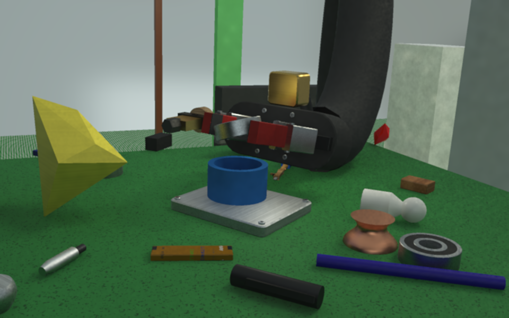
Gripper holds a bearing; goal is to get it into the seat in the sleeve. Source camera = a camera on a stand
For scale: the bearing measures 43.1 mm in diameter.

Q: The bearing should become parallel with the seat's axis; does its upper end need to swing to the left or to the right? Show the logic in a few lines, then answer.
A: Leading end at [240, 135]
10 mm back along its center line: [237, 125]
If it were straight, that would be at [240, 124]
The difference has a component of 2.7 px to the left
At about 1.11 px/mm, that's 2.7 / 1.11 = 2.4 mm
Its upper end leans asin(2.4 / 10) = 14° that way, so its leading end points to the right
Answer: right

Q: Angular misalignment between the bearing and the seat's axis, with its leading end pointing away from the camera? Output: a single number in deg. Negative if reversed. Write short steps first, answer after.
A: If it were straight, the bearing would be seen about 78° from end-on
It's seen about 92° from end-on
Its upper end leans 92 - 78 = 14° further from the camera, so its leading end points nearer to the camera
Answer: -14
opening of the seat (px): [238, 163]
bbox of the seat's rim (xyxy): [213, 157, 262, 169]
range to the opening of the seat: 46.3 cm
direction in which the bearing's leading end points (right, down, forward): [0.21, 0.98, 0.02]

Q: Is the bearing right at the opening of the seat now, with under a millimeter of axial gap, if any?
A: no
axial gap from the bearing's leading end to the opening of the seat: 23.4 mm
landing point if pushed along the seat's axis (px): [239, 160]
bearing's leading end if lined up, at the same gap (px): [238, 137]
